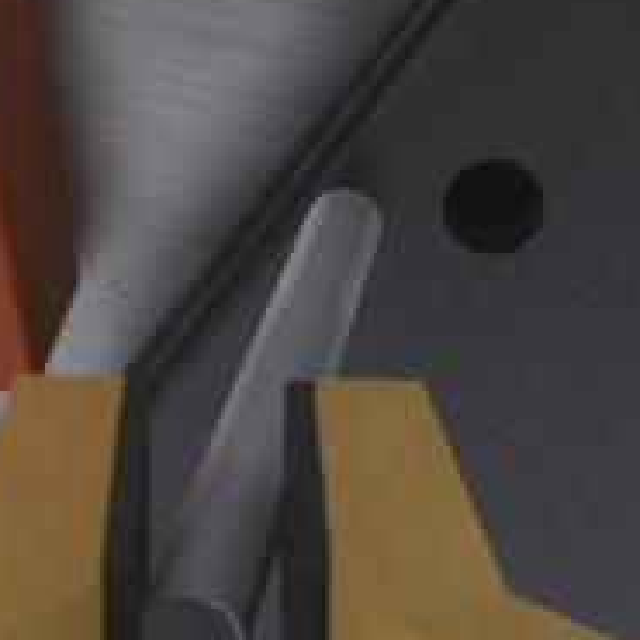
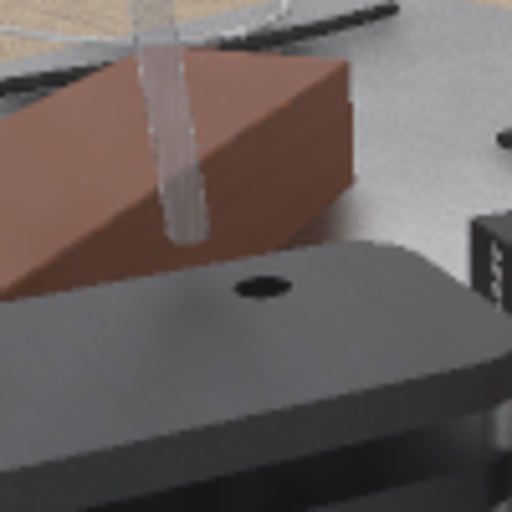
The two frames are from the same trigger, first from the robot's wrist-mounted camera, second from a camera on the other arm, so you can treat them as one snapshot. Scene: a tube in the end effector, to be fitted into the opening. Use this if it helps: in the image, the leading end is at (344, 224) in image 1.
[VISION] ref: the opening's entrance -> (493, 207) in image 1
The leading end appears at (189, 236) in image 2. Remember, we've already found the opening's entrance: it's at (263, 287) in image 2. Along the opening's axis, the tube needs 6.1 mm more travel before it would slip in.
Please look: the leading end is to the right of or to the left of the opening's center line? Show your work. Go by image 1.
Leading end at (344, 224), opening at (493, 207)
Gap along the axis ≈ 6.1 mm
Pushed straight in, it lands at (345, 203)
Its miss has a component of 148.1 px to the left
Scale that way ≈ 11.1 px/mm
Offset = 148.1 / 11.1 = 13.3 mm
Final answer: Left
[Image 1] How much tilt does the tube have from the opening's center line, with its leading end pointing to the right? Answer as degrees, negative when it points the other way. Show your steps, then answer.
Leading end at (344, 224)
50 mm back along its center line: (259, 450)
If it were straight, that would be at (327, 450)
The difference has a component of 68.0 px to the left
At about 14.65 px/mm, that's 68.0 / 14.65 = 4.6 mm
Its tail end leans asin(4.6 / 50) = 5° that way, so its leading end points to the right
Final answer: 5
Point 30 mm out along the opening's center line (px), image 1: (509, 323)
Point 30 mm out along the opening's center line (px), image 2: (250, 97)
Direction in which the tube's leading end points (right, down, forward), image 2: [0.09, 0.90, 0.43]
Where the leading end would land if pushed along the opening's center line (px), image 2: (192, 273)
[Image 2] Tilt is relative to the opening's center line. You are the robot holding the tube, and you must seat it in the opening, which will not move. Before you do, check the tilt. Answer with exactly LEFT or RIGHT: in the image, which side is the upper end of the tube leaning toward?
LEFT
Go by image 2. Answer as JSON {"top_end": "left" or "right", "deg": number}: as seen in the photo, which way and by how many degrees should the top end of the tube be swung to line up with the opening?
{"top_end": "right", "deg": 4}
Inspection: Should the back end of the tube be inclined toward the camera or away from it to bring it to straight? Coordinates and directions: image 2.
The back end should be inclined 3° toward the camera.
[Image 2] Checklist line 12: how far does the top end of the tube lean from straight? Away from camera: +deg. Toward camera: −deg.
3°
